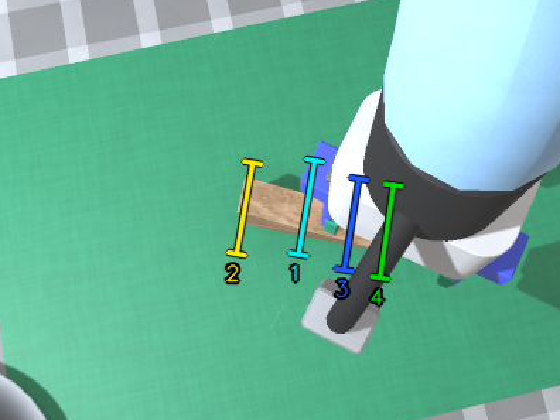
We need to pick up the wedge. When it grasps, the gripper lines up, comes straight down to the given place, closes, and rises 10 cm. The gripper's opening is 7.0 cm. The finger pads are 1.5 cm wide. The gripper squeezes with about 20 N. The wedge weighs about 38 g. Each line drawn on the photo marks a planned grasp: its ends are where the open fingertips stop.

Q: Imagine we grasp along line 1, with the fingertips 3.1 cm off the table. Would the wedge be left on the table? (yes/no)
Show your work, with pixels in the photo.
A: Open fingertips: [298, 254] and [314, 160]
Way in: clear.
Between the pads: nothing. They close 0.3 cm short of it.
Answer: yes
